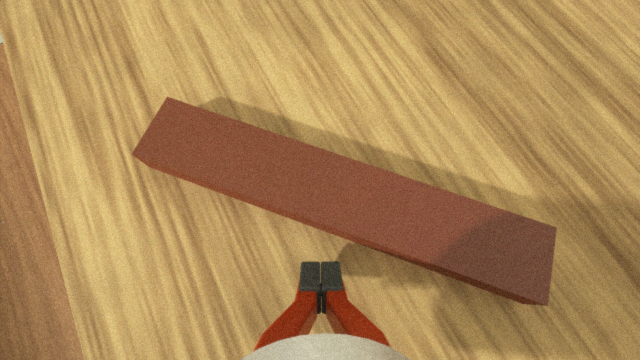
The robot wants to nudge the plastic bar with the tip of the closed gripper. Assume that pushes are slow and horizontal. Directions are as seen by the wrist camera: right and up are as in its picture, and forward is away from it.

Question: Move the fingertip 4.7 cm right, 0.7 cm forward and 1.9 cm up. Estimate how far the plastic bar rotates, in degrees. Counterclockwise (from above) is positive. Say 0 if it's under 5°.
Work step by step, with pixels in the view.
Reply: The push goes from (320, 273) to (422, 226).
In the view, it goes mostly right.
The center of mass is at (335, 194).
The push's line passes below the center of mass.
Pushing right, below the center of mass, turns it counterclockwise.
Answer: 11
